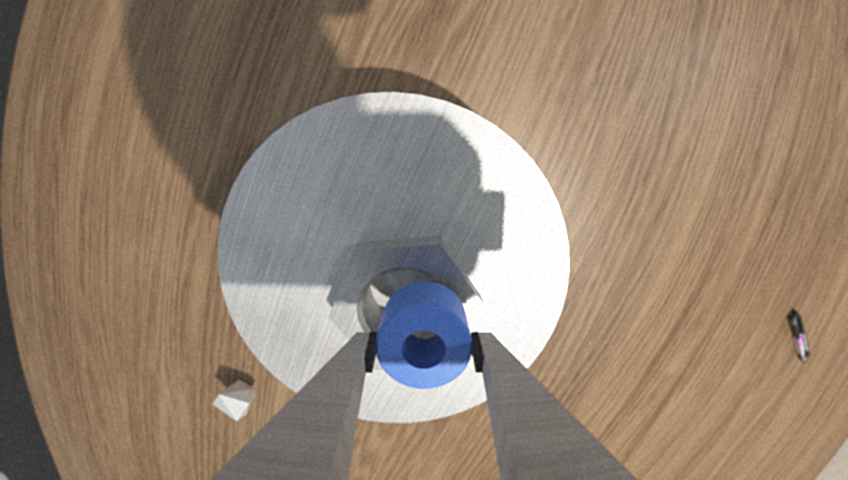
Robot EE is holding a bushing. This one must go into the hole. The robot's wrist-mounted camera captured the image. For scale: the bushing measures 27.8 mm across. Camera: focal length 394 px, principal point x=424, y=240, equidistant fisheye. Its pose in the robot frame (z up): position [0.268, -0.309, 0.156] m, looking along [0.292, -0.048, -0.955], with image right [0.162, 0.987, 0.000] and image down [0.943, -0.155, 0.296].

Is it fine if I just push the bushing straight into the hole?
Not yet. Swing the bushing's tail end 4° away from the viewer, pivoting on its leading end. Move the bushing 7 mm to the left. Then push it straight in.

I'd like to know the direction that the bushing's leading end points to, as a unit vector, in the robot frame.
[0.08, 0.00, -1.00]

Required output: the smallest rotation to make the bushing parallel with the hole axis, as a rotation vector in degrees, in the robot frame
[0, 5, 0]

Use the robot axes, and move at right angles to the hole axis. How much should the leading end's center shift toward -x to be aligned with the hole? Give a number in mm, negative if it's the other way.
+1

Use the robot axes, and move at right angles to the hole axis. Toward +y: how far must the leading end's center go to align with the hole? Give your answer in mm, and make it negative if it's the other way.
-6
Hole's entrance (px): x=405, y=312
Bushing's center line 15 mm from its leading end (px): x=424, y=342
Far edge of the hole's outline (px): x=404, y=349
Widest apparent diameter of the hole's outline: 88 px
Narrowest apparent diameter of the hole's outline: 77 px
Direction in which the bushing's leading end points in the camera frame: [0.01, -0.22, 0.98]

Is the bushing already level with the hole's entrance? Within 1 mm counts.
No
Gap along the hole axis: 6 mm
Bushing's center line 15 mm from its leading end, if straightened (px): x=424, y=346
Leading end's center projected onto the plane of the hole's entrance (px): x=424, y=312
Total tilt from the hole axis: 5°
